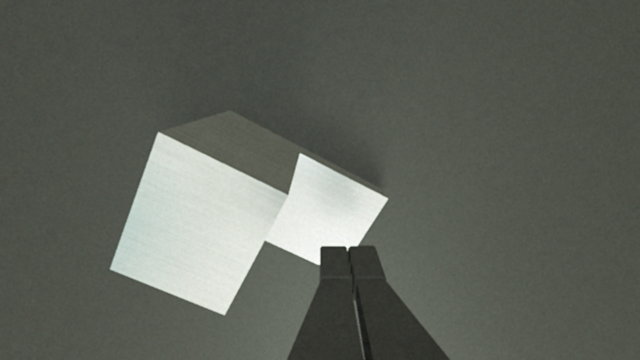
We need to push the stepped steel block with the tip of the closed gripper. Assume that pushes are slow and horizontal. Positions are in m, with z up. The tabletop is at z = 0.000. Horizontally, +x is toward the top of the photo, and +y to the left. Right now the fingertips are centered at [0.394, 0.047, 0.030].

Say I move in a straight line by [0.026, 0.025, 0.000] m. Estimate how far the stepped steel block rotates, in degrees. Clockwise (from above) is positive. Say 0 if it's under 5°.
-20
